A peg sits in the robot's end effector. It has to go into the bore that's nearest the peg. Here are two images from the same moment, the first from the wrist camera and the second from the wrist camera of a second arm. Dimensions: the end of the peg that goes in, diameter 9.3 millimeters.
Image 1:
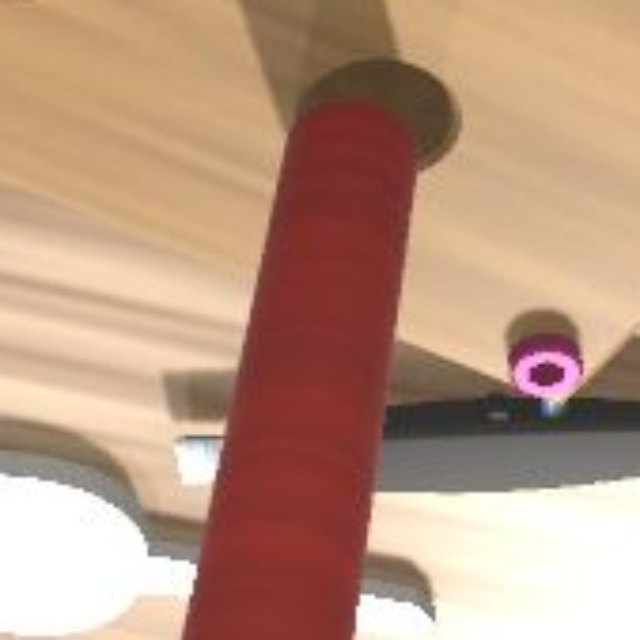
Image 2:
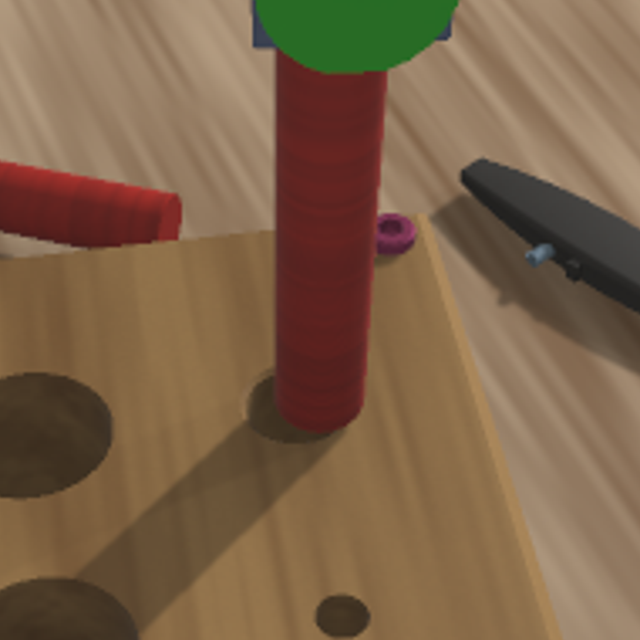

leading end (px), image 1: [351, 153]
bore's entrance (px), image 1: [378, 121]
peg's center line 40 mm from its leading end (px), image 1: [275, 594]
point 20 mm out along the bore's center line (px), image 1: [382, 333]
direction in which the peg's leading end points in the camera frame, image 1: [0.17, -0.63, 0.76]
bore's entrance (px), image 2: [295, 403]
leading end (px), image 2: [319, 395]
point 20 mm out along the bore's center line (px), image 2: [296, 256]
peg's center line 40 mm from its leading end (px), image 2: [329, 113]
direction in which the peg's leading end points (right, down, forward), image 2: [0.04, 0.56, 0.83]
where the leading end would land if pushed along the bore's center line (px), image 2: [319, 405]
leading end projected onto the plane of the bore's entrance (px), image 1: [351, 138]

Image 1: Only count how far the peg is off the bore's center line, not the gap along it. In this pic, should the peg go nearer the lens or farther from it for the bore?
Nearer

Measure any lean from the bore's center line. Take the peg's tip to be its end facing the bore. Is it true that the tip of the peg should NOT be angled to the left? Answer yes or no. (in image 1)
no

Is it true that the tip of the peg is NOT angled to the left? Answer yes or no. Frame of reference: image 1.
yes

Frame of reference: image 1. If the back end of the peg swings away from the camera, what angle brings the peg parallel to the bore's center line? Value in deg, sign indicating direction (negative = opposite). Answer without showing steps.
5

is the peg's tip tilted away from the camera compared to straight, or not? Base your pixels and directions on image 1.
yes

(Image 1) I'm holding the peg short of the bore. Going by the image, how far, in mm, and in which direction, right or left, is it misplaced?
2 mm, left

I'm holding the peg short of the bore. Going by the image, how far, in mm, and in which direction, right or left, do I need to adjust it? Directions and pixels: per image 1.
2 mm, right

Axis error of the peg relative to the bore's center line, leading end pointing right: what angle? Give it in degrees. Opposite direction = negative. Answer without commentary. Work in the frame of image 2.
-1
